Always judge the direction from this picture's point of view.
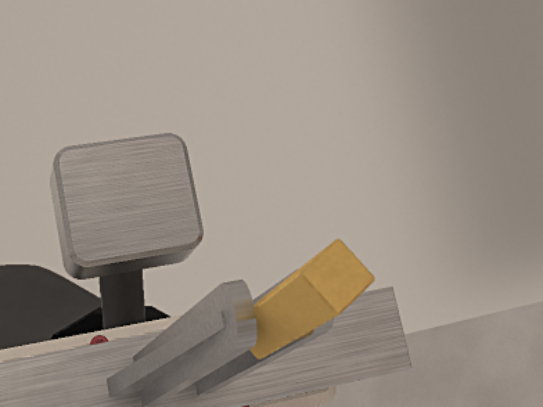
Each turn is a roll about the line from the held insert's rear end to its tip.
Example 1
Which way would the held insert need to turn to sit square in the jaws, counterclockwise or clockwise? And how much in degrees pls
Clockwise, 31°
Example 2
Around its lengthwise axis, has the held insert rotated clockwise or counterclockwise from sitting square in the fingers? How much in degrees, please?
Counterclockwise, 31°
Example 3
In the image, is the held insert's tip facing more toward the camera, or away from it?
Toward
